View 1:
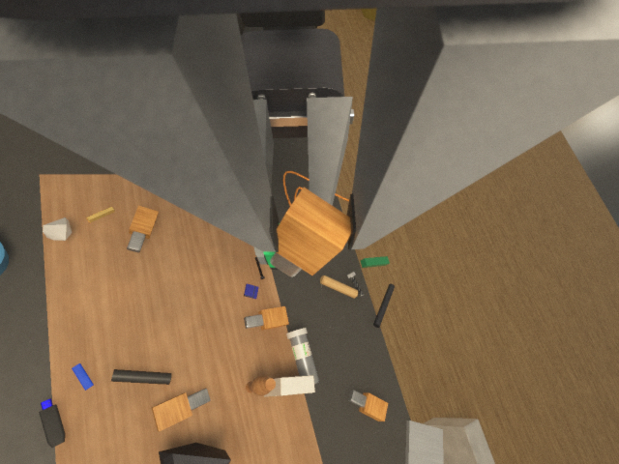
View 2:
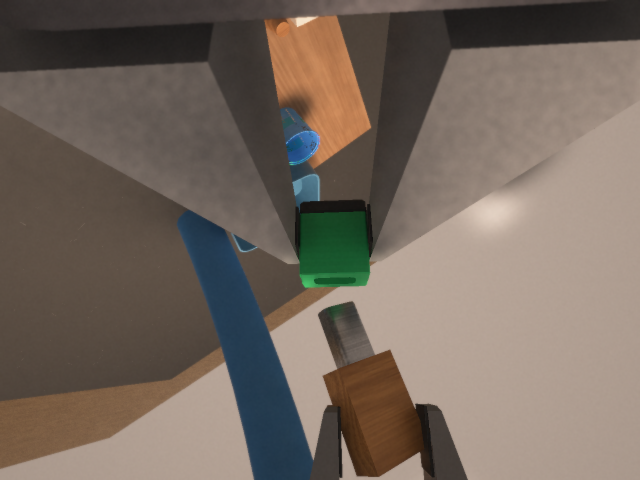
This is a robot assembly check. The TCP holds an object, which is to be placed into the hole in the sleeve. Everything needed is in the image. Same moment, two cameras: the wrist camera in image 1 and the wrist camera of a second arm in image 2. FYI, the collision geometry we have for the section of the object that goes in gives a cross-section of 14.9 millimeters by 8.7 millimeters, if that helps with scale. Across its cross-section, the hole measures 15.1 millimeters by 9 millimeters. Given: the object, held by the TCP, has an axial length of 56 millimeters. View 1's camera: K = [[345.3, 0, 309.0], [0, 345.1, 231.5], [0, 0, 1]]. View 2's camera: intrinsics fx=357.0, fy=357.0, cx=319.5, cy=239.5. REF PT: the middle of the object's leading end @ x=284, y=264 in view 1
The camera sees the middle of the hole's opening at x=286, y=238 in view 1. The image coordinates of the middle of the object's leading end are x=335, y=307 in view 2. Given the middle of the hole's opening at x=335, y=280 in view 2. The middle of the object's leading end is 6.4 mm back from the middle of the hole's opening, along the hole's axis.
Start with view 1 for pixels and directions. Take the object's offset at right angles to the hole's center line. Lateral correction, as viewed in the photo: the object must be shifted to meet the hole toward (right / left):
Right
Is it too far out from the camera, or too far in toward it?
Too far in toward the camera, 16 mm.
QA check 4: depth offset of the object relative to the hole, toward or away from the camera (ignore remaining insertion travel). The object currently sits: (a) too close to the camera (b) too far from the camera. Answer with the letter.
a
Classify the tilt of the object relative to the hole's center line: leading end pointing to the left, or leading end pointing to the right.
Left
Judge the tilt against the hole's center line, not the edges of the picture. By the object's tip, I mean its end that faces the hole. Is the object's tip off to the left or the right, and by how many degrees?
The left, 19°
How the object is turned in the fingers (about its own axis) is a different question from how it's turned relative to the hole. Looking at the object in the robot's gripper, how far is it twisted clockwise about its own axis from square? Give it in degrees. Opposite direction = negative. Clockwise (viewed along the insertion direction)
+30
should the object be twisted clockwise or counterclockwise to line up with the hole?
counterclockwise
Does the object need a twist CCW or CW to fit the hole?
It needs a 30° twist CCW.
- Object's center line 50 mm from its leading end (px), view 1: x=316, y=224
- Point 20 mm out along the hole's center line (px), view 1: x=282, y=222
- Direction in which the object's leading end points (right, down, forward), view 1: [-0.31, 0.38, 0.87]
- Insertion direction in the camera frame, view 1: [0.02, 0.39, 0.92]
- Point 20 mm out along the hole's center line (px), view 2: x=336, y=337
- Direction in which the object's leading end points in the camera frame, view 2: [-0.34, -0.87, 0.36]
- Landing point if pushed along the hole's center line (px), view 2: x=335, y=291
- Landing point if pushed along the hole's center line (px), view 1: x=285, y=267
